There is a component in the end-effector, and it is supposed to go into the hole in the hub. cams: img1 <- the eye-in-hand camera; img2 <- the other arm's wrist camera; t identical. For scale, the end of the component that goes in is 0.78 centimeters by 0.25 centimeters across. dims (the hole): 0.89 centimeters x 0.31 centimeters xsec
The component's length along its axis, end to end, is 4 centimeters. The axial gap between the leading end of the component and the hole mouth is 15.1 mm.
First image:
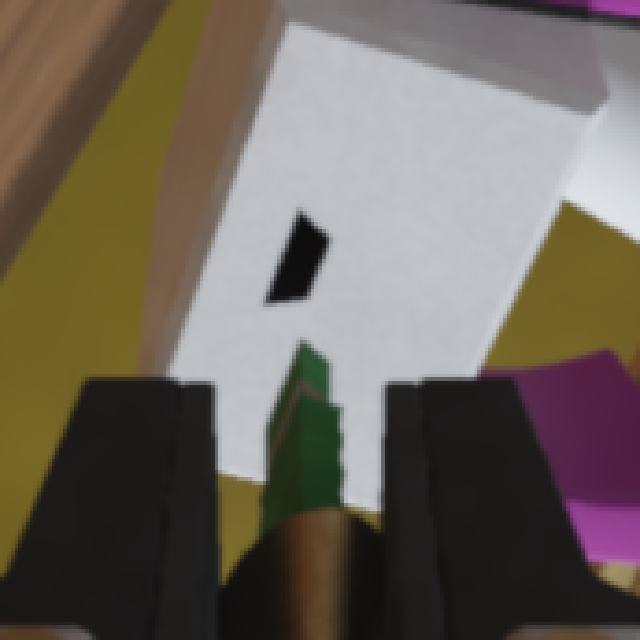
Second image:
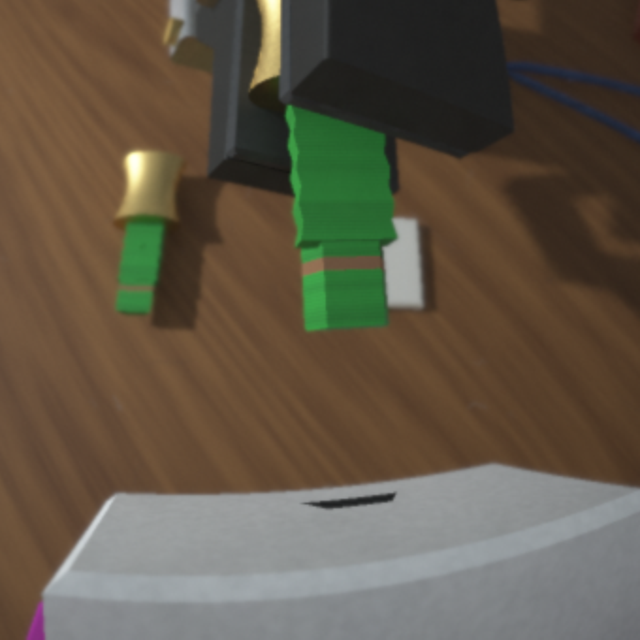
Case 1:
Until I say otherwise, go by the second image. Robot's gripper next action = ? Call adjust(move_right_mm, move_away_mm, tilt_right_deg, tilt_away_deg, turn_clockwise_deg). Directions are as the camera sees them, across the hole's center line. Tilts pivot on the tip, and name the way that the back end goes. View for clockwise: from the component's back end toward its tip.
adjust(-0.1, 0.0, 0, 0, 0)
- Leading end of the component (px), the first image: x=300, y=384
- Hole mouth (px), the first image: x=299, y=264
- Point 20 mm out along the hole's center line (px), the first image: x=299, y=430
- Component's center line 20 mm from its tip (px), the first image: x=300, y=587
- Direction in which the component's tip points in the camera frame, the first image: [0.00, -0.68, 0.73]
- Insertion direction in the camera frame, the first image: [0.00, -0.68, 0.73]
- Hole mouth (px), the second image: x=354, y=501
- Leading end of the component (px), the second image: x=352, y=327
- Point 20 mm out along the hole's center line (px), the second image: x=347, y=271
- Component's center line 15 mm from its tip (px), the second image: x=339, y=163
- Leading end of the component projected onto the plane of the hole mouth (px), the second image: x=355, y=501
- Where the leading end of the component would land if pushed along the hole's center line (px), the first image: x=300, y=263
